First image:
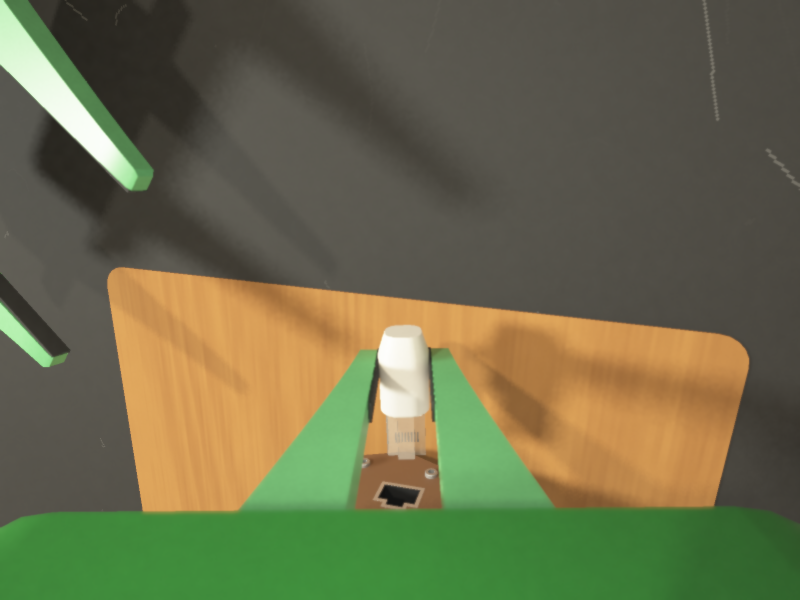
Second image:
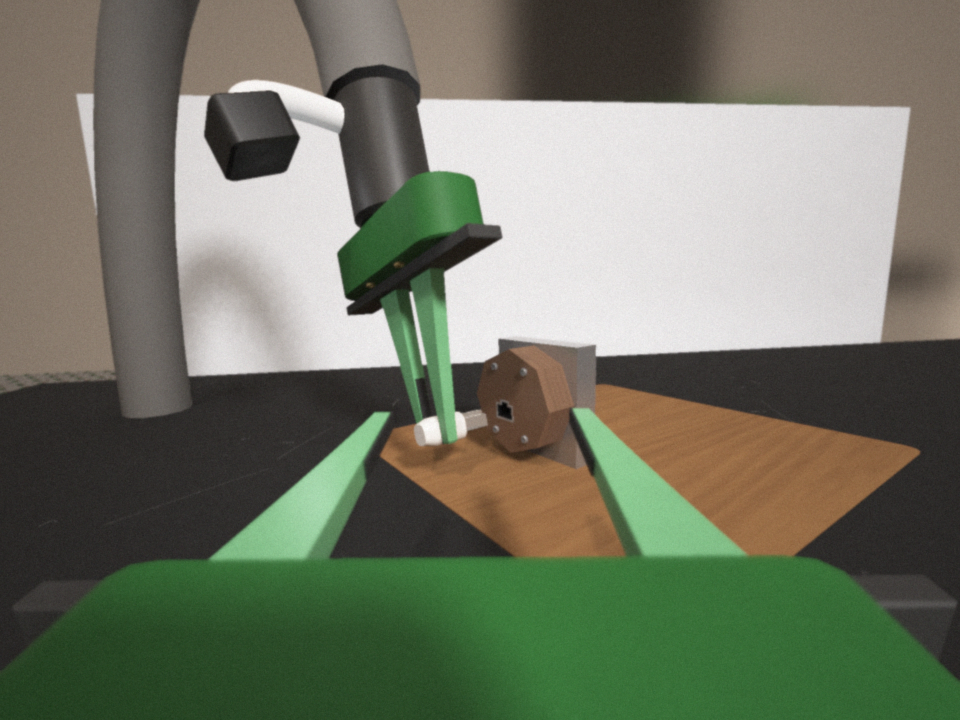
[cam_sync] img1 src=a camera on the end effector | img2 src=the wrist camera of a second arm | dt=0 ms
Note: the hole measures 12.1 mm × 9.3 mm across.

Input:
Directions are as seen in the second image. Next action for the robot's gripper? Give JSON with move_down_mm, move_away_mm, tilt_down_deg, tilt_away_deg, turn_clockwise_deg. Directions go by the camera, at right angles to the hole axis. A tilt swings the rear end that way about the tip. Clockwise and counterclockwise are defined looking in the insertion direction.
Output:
{"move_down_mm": -0.8, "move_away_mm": -3.0, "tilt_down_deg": 0, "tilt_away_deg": 0, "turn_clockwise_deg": 15}
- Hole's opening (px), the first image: (399, 494)
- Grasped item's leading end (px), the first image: (406, 449)
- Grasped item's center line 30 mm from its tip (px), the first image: (403, 360)
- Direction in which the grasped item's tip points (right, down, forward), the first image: [0.03, 0.96, 0.28]
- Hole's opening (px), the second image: (504, 411)
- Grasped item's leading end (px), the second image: (480, 419)
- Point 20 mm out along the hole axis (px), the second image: (476, 418)
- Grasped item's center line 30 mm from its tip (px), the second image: (435, 431)
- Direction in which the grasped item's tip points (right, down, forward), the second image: [0.79, -0.13, 0.60]
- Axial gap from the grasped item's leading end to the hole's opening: 0.0155 m
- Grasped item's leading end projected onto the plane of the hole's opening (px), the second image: (501, 414)
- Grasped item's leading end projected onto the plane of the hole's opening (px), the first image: (408, 491)
